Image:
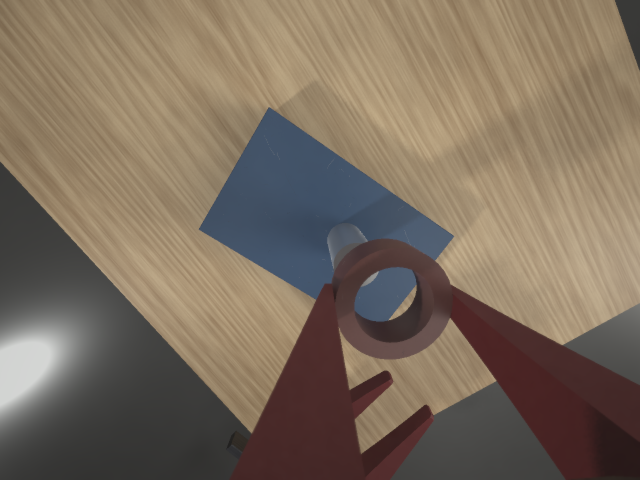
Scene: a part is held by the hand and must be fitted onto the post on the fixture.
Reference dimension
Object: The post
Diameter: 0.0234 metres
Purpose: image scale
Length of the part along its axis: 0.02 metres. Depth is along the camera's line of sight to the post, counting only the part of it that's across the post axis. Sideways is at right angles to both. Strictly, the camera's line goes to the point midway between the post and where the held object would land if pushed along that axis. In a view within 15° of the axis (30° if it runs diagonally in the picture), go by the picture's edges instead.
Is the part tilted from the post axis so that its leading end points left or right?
left
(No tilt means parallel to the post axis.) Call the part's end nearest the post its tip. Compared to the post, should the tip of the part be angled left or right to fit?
Right.
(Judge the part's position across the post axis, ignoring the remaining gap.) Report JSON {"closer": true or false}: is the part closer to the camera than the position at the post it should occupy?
{"closer": false}
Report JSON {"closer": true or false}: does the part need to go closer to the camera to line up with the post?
{"closer": true}
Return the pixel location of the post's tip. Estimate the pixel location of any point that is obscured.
x=356, y=265
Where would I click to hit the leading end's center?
x=382, y=289
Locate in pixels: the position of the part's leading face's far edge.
x=403, y=330
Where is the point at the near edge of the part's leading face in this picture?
x=358, y=245
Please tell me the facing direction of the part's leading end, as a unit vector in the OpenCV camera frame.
[-0.04, -0.21, 0.98]
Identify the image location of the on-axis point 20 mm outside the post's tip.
x=363, y=280
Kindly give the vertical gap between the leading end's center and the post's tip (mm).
7.6
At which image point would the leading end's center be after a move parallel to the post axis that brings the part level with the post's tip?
x=378, y=283
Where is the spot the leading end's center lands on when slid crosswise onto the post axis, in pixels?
x=359, y=270
